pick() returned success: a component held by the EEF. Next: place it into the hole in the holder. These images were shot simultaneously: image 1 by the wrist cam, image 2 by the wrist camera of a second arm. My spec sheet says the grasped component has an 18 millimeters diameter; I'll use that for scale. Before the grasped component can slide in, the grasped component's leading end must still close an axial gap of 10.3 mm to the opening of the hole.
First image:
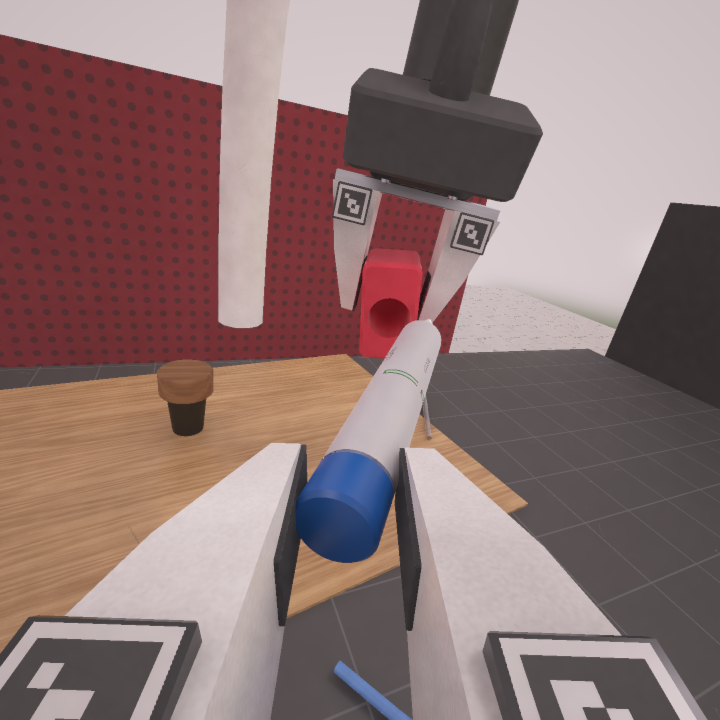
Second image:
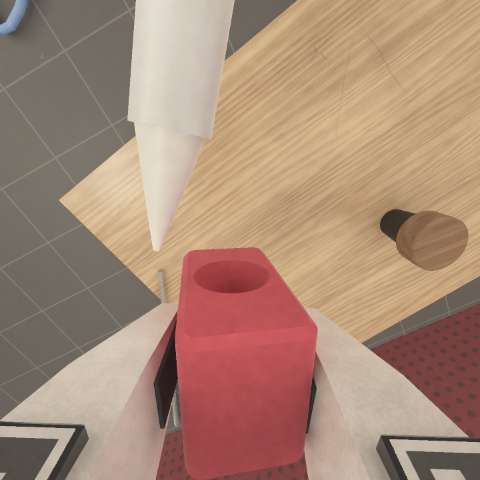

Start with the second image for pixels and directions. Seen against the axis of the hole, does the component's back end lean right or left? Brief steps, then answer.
Leading end at x=156, y=249
50 mm back along its center line: x=184, y=19
If it were straight, that would be at x=134, y=15
The difference has a component of 51.1 px right
At about 5.21 px/mm, that's 51.1 / 5.21 = 9.8 mm
Its back end leans asin(9.8 / 50) = 11° that way, so its leading end points left
=> Right
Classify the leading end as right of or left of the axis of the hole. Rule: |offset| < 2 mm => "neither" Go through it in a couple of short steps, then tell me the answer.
Leading end at x=156, y=249, hole at x=231, y=274
Gap along the axis ≈ 10.3 mm
Pushed straight in, it lands at x=160, y=285
Its miss has a component of 71.9 px left
Scale that way ≈ 3.57 px/mm
Offset = 71.9 / 3.57 = 20.1 mm
=> Left
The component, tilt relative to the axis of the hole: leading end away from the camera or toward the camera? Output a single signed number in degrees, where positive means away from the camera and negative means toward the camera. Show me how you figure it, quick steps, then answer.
If it were straight, the component would be seen about 71° from end-on
It's seen about 67° from end-on
Its back end leans 71 - 67 = 4° toward the camera, so its leading end points away from the camera
=> 4
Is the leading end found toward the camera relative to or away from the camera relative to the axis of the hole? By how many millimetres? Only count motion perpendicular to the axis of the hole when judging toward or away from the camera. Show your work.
The second image: leading end at x=156, y=249, hole at x=231, y=274
The first image: leading end at x=429, y=320, hole at x=389, y=318
Let g be the gap along the axis, d the offset away from the second image's camera, and s the offset to the right in the second image
s ≈ -20.1 mm
In the second image it looks 6.4 mm out along the axis: 0.91 g + 0.42 d + 0.06 s = 6.4
In the first image it looks -0.4 mm out along the axis: 0.35 g + 0.94 d + 0.01 s = -0.4
Solving: g = 10.2 mm, d = -4.0 mm
=> Toward, 4.0 mm
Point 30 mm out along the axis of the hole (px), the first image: x=387, y=341
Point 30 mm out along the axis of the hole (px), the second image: x=231, y=170
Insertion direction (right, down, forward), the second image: [-0.01, 0.95, 0.30]
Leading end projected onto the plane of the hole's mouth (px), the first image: x=427, y=313
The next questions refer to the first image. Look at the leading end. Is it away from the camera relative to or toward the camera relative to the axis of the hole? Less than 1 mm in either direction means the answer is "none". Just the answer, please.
Toward
